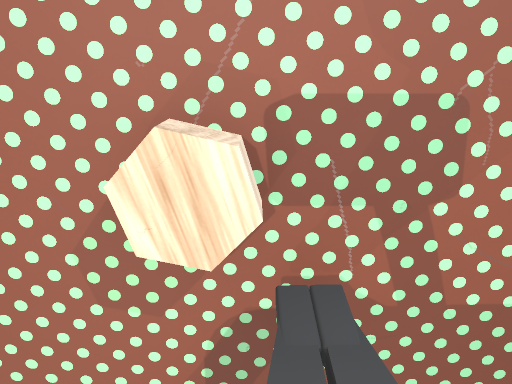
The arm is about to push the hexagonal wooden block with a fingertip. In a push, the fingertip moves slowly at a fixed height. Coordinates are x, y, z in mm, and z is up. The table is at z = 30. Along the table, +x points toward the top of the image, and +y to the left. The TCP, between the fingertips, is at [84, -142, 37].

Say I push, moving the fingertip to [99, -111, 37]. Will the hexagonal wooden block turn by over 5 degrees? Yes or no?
Yes
